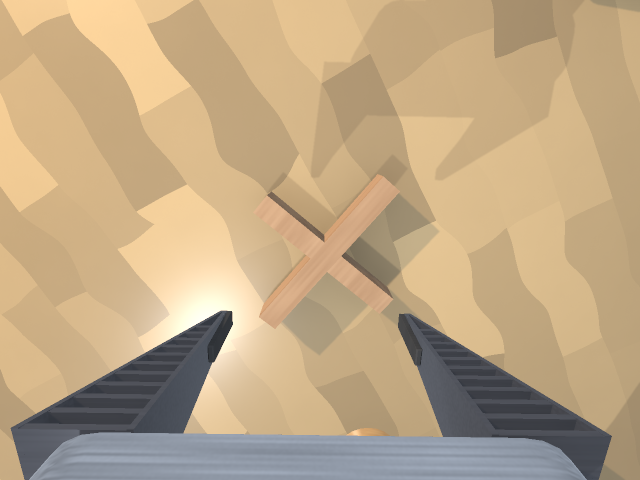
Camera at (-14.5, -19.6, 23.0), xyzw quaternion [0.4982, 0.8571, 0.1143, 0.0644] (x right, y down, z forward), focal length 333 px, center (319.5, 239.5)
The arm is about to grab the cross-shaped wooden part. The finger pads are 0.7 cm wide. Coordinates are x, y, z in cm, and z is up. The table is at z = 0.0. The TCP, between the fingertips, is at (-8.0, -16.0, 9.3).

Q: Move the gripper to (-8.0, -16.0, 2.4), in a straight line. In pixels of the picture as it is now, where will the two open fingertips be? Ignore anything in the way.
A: (259, 266) and (373, 268)

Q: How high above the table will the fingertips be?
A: 2.4 cm

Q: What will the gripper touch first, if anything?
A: Nothing
